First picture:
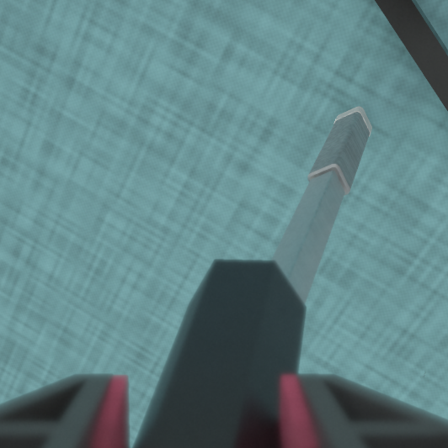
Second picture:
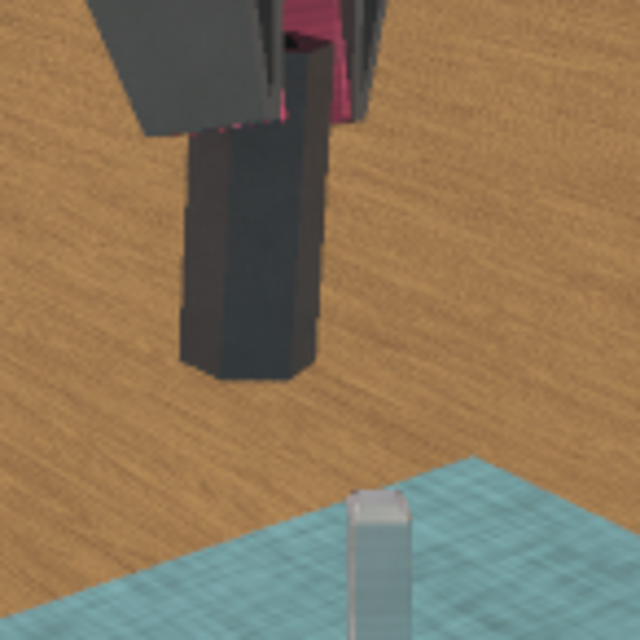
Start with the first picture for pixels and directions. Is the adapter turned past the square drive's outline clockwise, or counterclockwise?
counterclockwise

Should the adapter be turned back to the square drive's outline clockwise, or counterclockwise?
clockwise

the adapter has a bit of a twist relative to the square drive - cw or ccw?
ccw

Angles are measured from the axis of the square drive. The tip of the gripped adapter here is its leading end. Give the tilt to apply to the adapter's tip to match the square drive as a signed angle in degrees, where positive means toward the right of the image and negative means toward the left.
+6°

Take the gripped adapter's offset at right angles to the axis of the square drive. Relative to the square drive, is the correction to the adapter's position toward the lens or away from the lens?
Away from the lens

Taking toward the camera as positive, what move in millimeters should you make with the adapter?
-15.6 mm
